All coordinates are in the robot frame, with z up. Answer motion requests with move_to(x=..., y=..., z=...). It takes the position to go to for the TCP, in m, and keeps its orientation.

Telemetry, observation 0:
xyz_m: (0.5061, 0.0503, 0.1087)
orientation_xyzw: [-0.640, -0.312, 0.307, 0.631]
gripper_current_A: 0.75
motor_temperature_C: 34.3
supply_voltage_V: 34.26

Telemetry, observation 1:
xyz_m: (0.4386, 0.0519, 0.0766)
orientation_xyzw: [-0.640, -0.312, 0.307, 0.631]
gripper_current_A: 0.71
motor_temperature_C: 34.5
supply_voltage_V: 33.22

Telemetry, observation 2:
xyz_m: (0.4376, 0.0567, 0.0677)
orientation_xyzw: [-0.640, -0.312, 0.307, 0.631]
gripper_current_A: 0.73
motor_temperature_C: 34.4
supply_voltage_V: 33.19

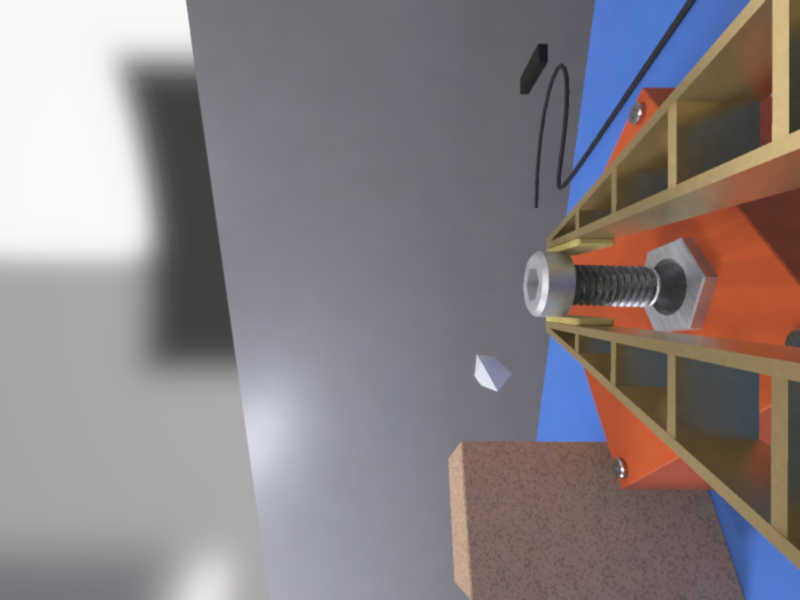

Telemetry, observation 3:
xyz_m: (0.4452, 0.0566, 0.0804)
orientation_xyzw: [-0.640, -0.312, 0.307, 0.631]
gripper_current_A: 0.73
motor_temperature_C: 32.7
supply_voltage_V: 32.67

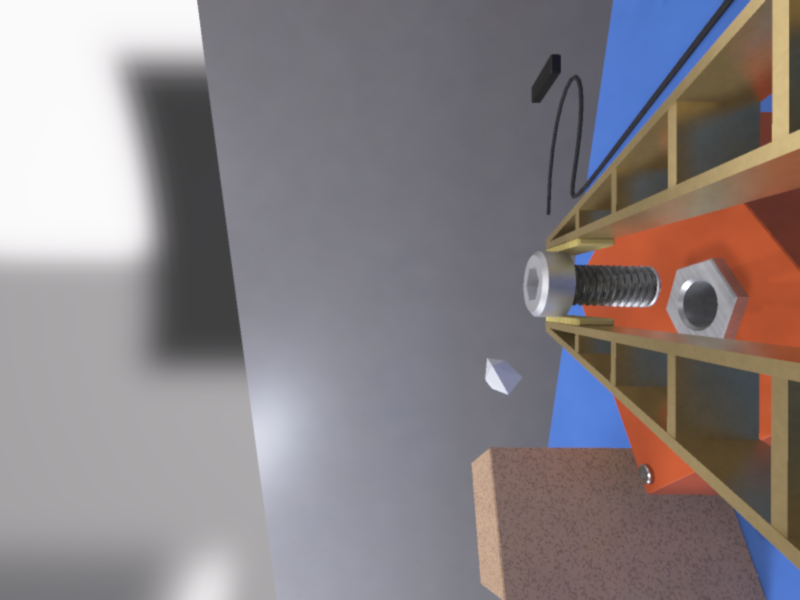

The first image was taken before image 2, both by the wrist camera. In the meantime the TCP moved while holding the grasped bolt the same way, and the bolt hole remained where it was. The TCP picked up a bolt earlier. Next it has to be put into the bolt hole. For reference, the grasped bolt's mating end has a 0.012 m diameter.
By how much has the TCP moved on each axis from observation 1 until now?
(0.0066, 0.0047, 0.0038)
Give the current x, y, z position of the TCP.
(0.4452, 0.0566, 0.0804)
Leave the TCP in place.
move_to(x=0.4452, y=0.0566, z=0.0804)
